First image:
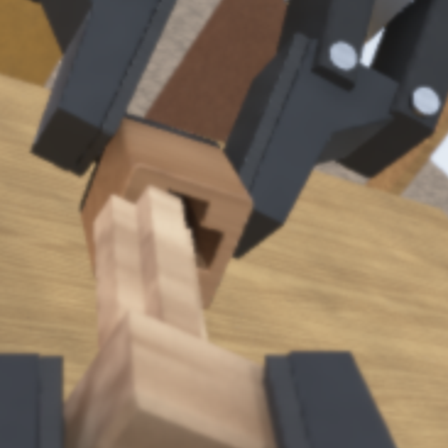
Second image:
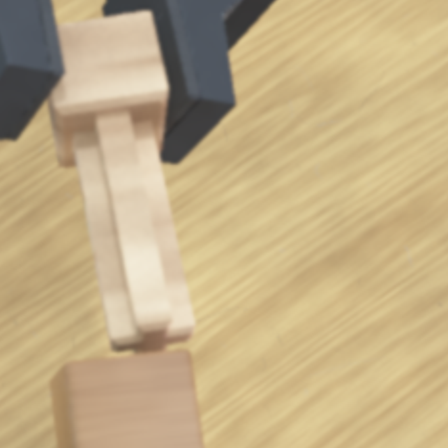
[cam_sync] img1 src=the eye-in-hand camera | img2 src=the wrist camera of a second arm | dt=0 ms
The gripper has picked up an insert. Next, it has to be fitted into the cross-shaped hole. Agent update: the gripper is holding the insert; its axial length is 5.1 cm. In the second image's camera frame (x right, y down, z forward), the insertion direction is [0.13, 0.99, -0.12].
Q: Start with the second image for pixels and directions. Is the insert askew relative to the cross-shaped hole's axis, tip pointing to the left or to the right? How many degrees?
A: right, 3°

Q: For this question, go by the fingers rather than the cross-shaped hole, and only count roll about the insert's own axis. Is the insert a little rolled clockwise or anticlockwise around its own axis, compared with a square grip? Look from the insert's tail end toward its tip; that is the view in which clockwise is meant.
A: clockwise

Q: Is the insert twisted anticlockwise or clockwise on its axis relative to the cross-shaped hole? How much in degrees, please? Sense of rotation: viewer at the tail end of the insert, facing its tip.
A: clockwise, 8°

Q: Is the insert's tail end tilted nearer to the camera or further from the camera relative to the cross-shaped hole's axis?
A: further

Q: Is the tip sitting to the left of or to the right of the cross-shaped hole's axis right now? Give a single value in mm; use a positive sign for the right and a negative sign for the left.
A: 5.7

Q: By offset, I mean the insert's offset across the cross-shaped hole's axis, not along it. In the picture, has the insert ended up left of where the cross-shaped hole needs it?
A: No
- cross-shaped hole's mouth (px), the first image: x=172, y=239
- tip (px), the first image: x=142, y=222
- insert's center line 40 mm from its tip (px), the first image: x=160, y=414
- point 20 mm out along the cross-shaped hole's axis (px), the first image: x=194, y=297
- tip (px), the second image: x=153, y=343
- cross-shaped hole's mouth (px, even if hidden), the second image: x=116, y=364
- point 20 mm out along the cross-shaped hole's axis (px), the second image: x=98, y=231
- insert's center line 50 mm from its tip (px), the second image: x=95, y=55
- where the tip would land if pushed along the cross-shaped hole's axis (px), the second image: x=155, y=358
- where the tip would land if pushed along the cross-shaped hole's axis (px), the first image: x=140, y=217

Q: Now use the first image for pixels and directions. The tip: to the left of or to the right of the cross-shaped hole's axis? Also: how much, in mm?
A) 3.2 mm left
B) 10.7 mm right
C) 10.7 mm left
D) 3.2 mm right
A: A

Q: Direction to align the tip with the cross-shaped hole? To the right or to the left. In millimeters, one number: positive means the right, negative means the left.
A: 3.2
